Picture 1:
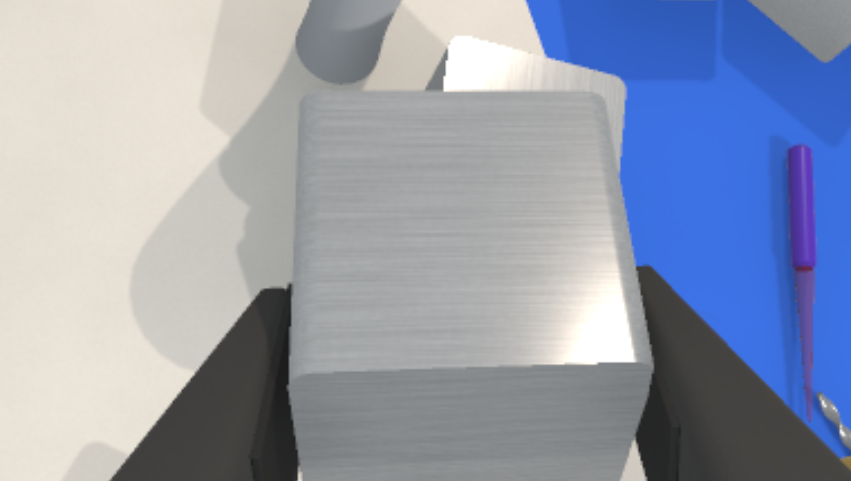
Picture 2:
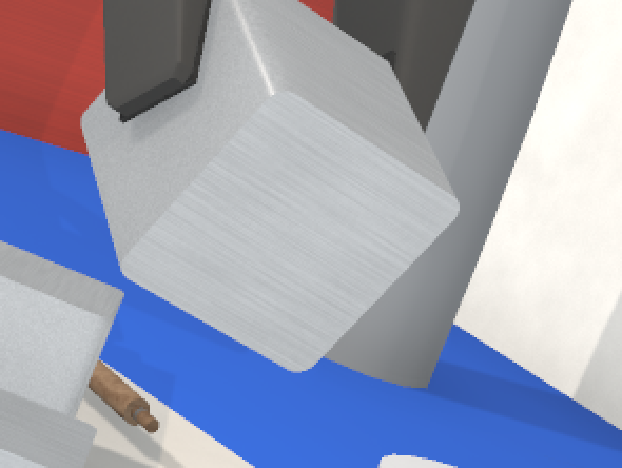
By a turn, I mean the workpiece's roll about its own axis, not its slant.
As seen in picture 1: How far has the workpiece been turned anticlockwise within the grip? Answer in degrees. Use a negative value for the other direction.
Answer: -4.3
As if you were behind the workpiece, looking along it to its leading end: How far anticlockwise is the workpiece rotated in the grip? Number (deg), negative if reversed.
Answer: -4.3
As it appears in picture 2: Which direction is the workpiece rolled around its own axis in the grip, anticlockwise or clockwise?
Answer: Anticlockwise
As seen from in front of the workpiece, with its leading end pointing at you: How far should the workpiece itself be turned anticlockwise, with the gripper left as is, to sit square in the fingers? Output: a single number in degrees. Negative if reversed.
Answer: -4.3
